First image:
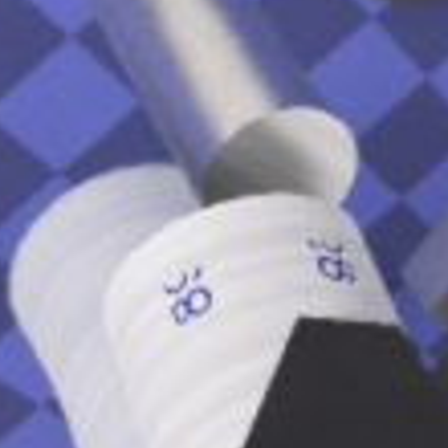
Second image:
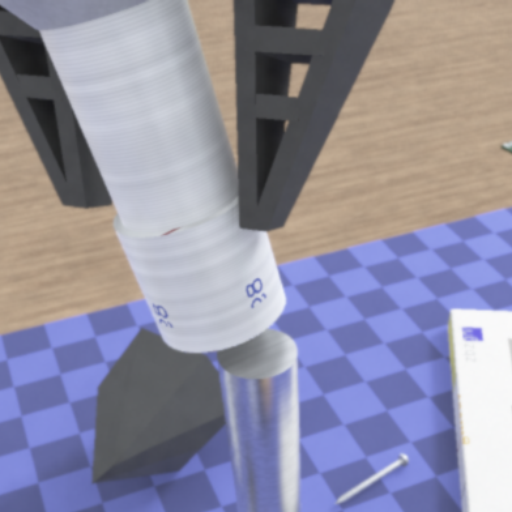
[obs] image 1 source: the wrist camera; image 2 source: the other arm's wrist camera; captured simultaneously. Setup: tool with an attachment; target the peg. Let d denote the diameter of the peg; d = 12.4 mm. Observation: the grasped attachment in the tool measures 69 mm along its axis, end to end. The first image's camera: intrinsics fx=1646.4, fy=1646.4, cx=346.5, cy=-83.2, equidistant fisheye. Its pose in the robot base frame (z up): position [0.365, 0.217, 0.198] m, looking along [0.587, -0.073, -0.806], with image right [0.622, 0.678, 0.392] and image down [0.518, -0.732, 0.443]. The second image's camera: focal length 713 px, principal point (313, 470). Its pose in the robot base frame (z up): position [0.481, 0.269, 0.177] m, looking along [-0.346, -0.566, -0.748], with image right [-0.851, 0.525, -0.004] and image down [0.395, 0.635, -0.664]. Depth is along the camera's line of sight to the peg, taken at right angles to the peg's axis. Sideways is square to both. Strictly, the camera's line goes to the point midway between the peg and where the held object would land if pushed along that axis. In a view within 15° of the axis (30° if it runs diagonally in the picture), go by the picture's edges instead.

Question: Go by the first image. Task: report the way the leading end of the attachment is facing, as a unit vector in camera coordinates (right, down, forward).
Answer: [-0.34, -0.65, 0.68]

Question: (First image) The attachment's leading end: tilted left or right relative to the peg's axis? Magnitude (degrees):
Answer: right, 7°

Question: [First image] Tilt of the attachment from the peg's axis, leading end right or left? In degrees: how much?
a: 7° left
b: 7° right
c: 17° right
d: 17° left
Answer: b

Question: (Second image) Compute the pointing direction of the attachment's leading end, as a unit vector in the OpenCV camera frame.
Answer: [0.23, 0.71, 0.67]

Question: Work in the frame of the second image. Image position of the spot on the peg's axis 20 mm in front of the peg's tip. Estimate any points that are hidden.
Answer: (247, 233)

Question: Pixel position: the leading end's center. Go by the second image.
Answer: (223, 315)

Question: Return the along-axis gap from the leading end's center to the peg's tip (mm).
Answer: 2.4 mm

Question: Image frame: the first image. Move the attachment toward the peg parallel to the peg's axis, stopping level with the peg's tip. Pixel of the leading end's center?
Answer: (221, 260)

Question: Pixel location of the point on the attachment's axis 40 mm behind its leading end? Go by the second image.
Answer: (119, 29)

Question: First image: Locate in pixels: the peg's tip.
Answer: (280, 178)

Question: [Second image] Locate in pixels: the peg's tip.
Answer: (257, 352)

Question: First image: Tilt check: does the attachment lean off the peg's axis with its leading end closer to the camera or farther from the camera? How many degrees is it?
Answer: closer, 12°

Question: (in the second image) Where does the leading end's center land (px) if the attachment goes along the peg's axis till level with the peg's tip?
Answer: (225, 328)

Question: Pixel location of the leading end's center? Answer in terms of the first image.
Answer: (232, 279)

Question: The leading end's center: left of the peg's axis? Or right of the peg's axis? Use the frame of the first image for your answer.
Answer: left

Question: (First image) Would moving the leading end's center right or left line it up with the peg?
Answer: right

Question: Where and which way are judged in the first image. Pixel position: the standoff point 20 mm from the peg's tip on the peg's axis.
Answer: (391, 349)

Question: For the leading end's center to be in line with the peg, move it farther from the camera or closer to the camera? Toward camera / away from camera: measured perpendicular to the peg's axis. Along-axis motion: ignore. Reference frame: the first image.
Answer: closer

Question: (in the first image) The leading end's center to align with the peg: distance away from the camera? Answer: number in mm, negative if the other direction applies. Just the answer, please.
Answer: -4.2
